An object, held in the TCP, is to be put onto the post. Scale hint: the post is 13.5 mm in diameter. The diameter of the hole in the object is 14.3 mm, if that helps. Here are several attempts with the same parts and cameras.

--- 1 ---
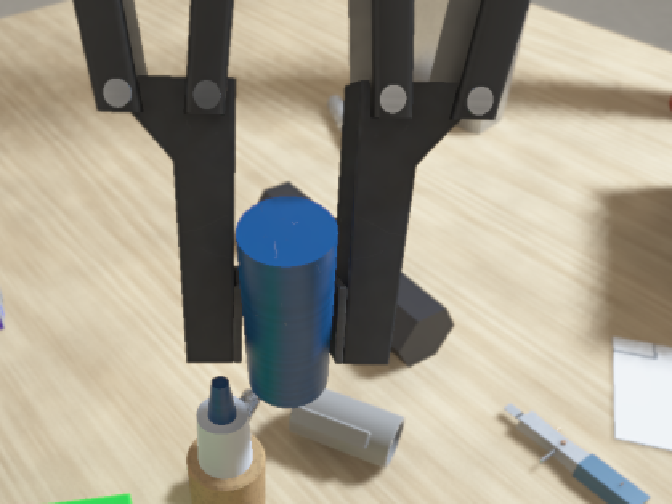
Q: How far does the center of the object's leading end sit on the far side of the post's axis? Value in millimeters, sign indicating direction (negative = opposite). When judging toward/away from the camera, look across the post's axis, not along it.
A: 0.2

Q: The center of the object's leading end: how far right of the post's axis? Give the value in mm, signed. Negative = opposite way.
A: 15.0
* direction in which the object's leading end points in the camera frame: [0.05, 0.59, 0.81]

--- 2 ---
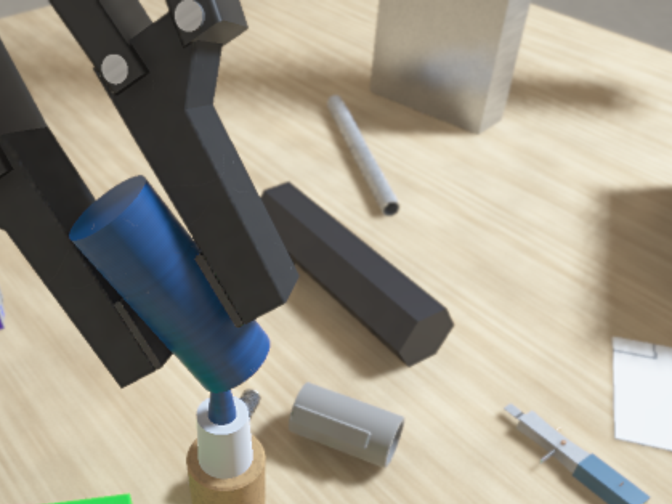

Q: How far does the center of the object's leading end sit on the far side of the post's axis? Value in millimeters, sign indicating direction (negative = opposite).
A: -1.0

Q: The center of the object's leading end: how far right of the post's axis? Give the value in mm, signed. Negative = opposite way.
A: 3.8
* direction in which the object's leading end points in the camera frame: [0.54, 0.65, 0.54]

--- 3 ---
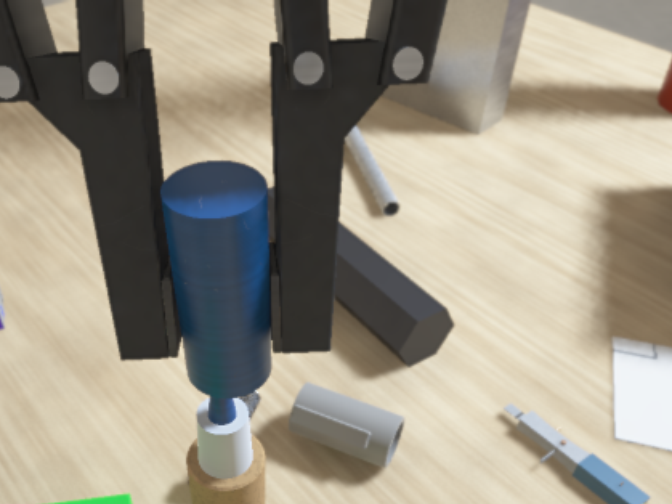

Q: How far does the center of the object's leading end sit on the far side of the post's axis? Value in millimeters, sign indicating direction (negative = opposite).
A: -4.7

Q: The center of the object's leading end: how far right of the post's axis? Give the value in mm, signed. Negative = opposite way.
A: 2.2
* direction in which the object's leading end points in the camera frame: [0.03, 0.69, 0.73]

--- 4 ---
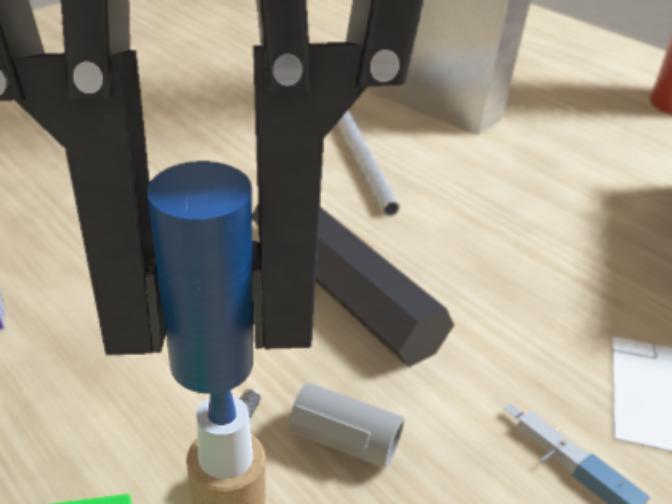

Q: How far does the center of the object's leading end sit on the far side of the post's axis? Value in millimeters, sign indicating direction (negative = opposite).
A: -1.9

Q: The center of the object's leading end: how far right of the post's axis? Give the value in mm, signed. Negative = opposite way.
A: -1.5
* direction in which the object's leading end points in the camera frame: [0.00, 0.68, 0.74]

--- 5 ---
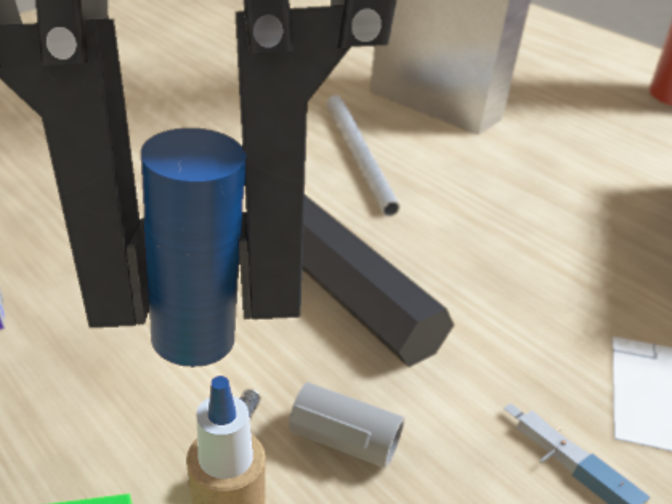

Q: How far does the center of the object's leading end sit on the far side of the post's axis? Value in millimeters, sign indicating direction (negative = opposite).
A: 1.8

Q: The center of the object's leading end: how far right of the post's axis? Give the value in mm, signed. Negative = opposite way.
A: -4.9
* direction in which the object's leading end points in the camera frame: [-0.06, 0.69, 0.72]

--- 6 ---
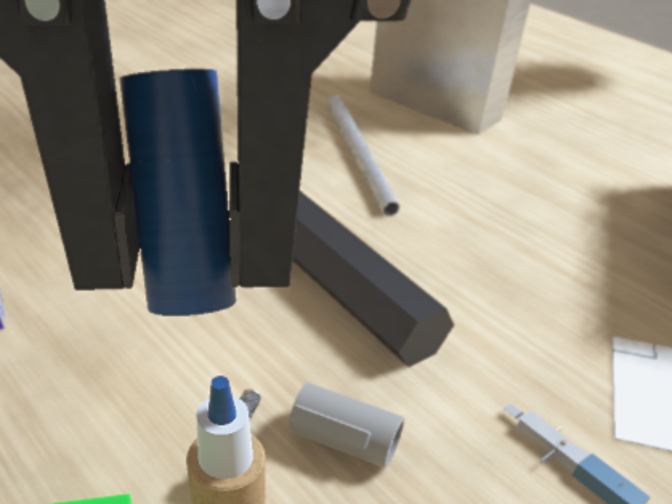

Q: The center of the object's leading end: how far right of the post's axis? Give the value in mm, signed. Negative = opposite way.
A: -4.3
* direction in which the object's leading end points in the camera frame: [0.07, 0.95, 0.31]

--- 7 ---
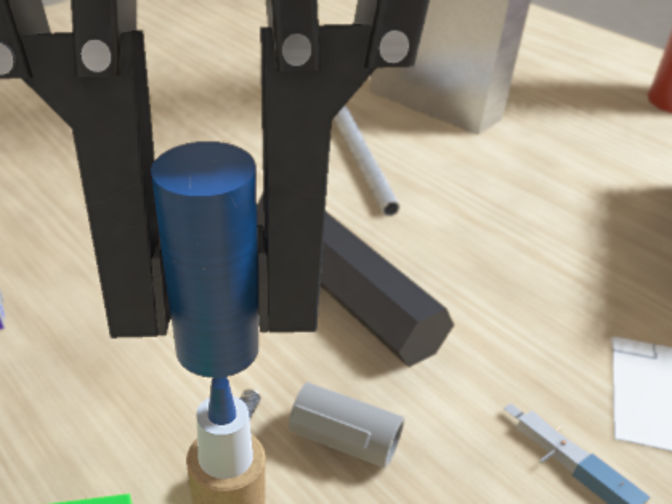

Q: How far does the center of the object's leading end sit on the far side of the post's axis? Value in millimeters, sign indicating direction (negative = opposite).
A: 0.0

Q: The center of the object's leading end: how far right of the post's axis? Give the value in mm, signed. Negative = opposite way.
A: 0.0
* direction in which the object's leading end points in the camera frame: [0.02, 0.69, 0.73]

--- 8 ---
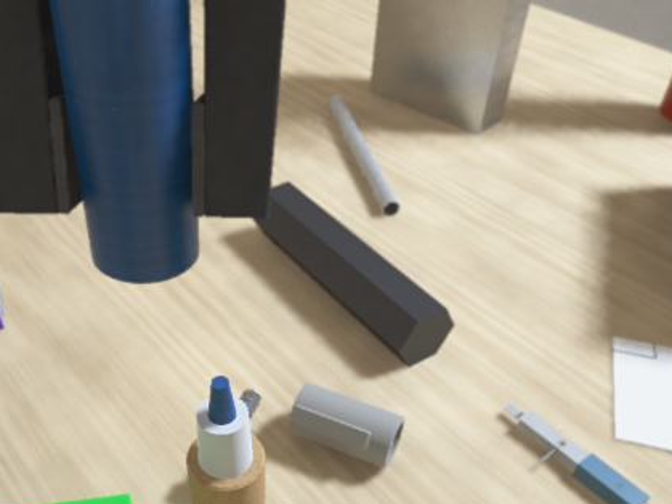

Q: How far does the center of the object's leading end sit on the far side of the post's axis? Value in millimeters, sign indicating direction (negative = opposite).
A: -10.9

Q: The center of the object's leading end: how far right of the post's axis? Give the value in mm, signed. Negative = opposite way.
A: -11.1
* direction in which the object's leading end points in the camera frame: [-0.02, 0.72, 0.70]
